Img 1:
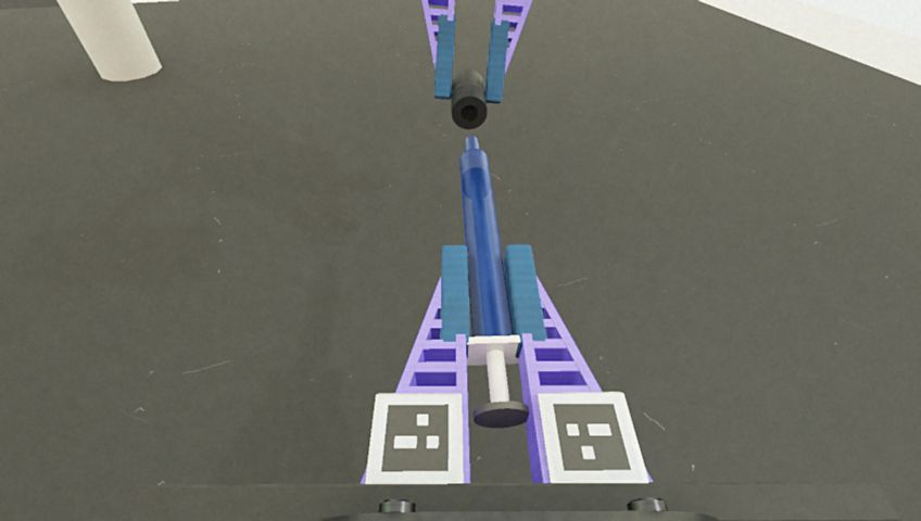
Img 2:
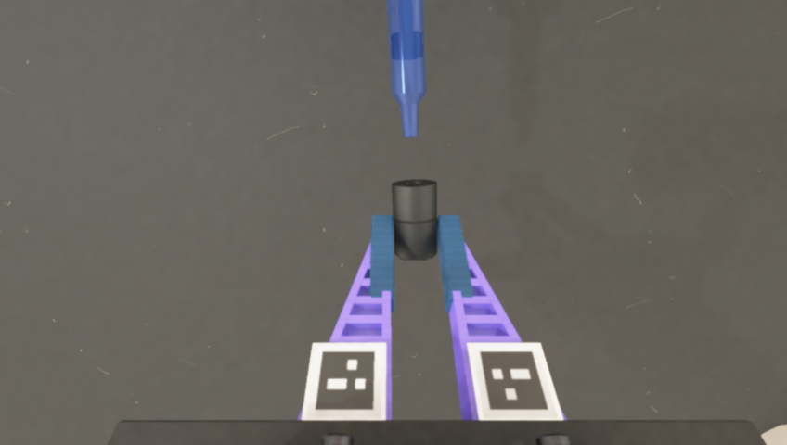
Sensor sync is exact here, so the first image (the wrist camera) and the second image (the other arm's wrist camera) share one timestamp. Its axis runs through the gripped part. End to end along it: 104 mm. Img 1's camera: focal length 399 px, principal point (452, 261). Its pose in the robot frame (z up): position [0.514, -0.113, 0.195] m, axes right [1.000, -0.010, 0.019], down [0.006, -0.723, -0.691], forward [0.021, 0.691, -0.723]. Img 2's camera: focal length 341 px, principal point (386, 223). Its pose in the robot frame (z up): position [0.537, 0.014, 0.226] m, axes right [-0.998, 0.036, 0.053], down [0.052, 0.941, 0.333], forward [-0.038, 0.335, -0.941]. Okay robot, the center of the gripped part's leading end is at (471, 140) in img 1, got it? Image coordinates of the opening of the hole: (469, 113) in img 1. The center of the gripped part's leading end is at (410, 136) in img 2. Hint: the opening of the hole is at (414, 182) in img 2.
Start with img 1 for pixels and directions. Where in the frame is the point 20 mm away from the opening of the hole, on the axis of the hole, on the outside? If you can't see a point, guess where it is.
(471, 142)
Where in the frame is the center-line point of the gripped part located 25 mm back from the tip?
(475, 182)
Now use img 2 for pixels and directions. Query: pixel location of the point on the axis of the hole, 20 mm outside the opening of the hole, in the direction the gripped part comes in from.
(412, 116)
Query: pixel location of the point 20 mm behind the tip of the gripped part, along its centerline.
(407, 67)
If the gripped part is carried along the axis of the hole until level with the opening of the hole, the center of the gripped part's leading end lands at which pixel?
(411, 181)
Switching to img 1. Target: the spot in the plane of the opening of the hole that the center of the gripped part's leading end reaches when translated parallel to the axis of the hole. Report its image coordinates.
(469, 121)
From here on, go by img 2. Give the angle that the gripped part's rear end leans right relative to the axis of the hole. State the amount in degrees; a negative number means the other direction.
-1
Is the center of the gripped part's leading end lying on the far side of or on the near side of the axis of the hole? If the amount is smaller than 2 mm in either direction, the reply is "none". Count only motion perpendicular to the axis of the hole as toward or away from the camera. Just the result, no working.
far side
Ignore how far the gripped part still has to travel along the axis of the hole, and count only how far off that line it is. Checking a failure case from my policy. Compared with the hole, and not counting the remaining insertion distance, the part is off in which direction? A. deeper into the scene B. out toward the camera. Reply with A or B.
A
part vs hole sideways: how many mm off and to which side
1 mm, left
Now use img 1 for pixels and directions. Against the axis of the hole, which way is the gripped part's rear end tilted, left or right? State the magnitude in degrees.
1 degree right
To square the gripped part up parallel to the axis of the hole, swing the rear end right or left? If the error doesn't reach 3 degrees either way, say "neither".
neither
